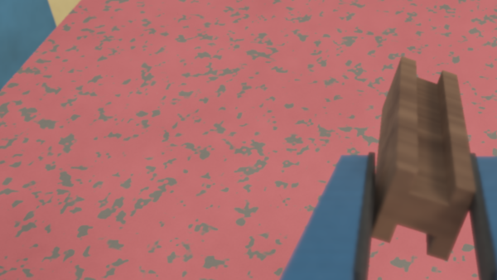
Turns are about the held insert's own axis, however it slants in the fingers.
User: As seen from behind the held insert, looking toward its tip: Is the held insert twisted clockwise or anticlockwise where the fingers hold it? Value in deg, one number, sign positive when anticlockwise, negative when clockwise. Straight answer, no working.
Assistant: -19
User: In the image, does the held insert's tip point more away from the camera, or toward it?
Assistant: away
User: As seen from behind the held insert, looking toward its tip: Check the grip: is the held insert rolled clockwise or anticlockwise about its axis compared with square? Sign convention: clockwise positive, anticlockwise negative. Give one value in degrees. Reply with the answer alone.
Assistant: +19
